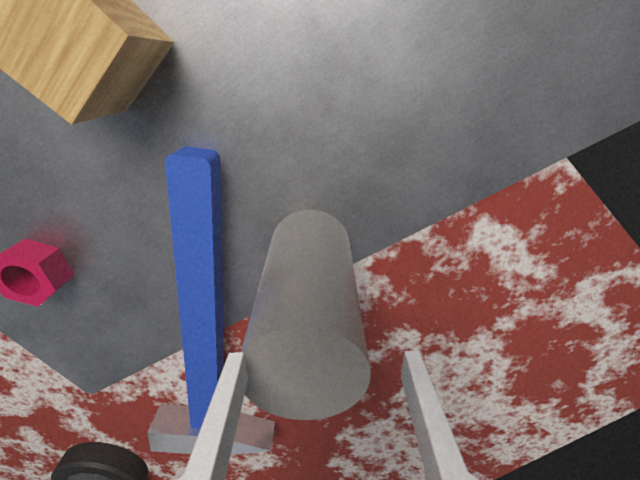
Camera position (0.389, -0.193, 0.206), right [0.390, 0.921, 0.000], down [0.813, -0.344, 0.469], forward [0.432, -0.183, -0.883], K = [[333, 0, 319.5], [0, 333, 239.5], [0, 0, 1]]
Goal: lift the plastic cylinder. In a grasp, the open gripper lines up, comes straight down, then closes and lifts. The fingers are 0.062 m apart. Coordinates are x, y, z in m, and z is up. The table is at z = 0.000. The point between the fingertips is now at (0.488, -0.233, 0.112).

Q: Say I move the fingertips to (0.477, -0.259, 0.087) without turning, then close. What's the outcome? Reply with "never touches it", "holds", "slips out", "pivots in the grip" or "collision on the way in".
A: collision on the way in

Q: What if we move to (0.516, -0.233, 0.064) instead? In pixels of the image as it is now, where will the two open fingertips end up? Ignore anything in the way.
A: (287, 330) and (398, 329)

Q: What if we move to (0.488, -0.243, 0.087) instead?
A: (237, 328) and (370, 327)

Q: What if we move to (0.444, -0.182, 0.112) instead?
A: (322, 232) and (521, 229)

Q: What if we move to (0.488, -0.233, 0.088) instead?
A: (256, 324) and (391, 323)
